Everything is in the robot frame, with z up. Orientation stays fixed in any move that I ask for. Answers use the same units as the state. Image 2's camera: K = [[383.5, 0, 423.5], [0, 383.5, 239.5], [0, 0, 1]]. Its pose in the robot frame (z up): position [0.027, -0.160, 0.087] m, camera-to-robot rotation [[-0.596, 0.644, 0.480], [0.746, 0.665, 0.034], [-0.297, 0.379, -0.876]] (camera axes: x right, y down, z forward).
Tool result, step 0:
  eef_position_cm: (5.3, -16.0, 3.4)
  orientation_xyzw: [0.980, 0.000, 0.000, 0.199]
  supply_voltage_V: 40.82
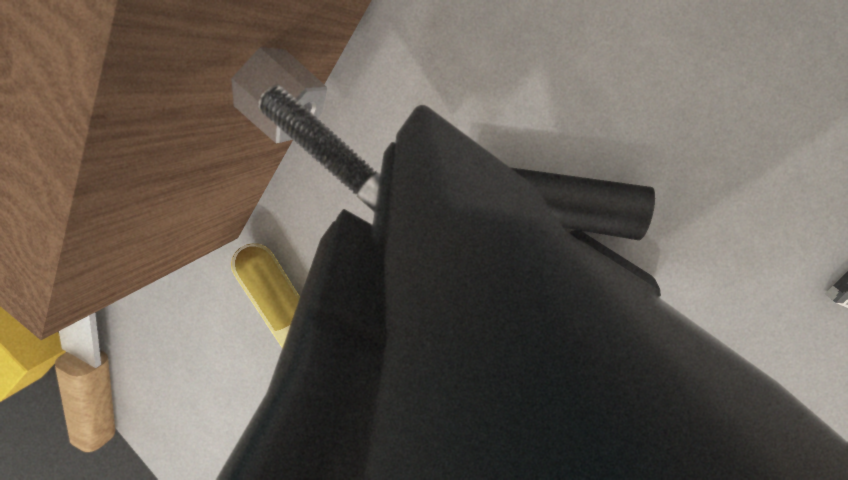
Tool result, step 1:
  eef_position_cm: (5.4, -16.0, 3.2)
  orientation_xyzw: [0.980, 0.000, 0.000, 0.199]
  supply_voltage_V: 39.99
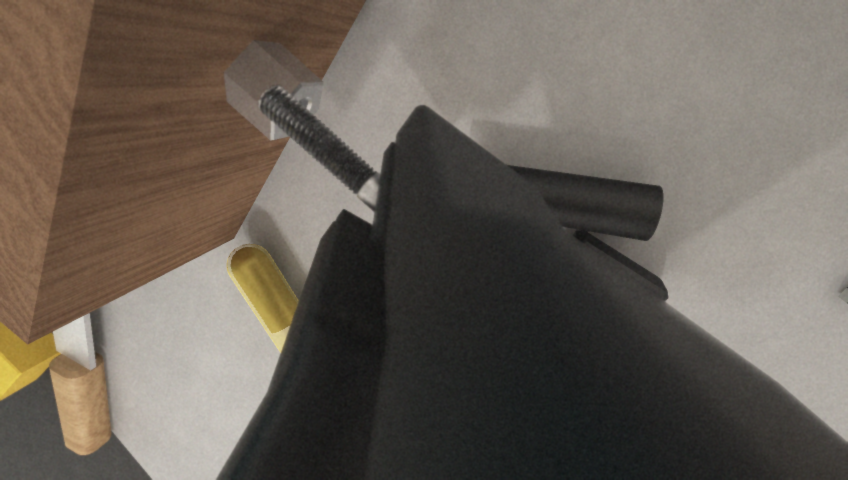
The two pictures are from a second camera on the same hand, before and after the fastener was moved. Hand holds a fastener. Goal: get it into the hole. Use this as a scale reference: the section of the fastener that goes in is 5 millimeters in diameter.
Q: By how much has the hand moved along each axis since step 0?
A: (0.1, 0.0, -0.2)
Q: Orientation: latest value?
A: [0.980, 0.000, 0.000, 0.199]
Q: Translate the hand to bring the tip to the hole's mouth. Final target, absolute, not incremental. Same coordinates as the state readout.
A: (5.8, -16.0, 2.1)
